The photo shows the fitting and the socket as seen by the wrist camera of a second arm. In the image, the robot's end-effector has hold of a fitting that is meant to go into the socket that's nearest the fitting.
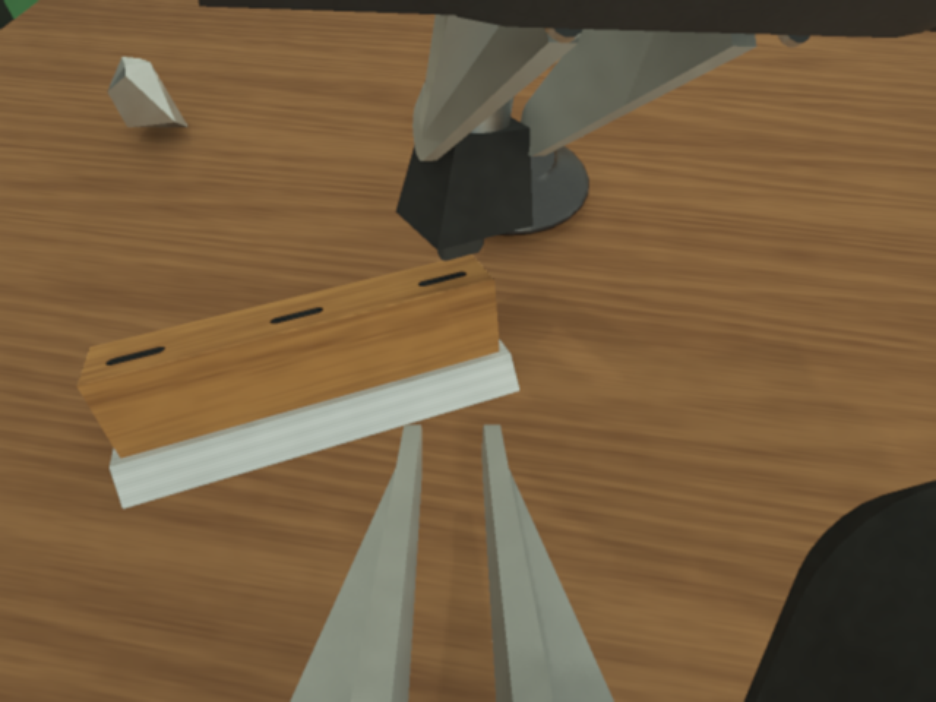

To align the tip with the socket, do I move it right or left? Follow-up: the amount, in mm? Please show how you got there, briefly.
Tip at (460, 254), socket at (442, 278)
Gap along the axis ≈ 11.1 mm
Pushed straight in, it lands at (464, 290)
Its miss has a component of 20.0 px right
Scale that way ≈ 3.45 px/mm
Offset = 20.0 / 3.45 = 5.8 mm
So: left, 5.8 mm
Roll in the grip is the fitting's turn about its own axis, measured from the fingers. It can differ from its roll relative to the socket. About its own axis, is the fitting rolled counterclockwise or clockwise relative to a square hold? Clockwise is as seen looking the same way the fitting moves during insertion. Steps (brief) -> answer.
Across its tip, its midline runs from (441, 259) to (478, 249)
Square in the fingers, that would run from (438, 256) to (481, 252)
So it's rolled about 15° counterclockwise
So: counterclockwise
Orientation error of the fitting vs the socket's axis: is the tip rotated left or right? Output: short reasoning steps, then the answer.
Tip at (460, 254)
30 mm back along its center line: (473, 146)
If it were straight, that would be at (448, 141)
The difference has a component of 24.3 px right
At about 4.14 px/mm, that's 24.3 / 4.14 = 5.9 mm
Its tail end leans asin(5.9 / 30) = 11° that way, so its tip points left
So: left
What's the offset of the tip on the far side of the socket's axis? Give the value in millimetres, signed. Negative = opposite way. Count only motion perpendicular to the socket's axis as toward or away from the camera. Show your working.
Tip at (460, 254), socket at (442, 278)
Gap along the axis ≈ 11.1 mm
Pushed straight in, it lands at (464, 290)
Its miss has a component of 13.7 px to the near side
Scale that way ≈ 1.63 px/mm
Offset = 13.7 / 1.63 = 8.4 mm
So: -8.4
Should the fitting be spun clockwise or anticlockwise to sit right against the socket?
clockwise
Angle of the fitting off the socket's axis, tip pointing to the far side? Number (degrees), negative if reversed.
7
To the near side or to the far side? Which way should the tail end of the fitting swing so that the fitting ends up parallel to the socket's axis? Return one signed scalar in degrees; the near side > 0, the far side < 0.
-7
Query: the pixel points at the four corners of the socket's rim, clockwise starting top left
(416, 282), (464, 270), (468, 275), (420, 287)
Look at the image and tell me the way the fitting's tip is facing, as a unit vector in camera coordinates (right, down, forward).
[-0.10, 0.74, 0.66]
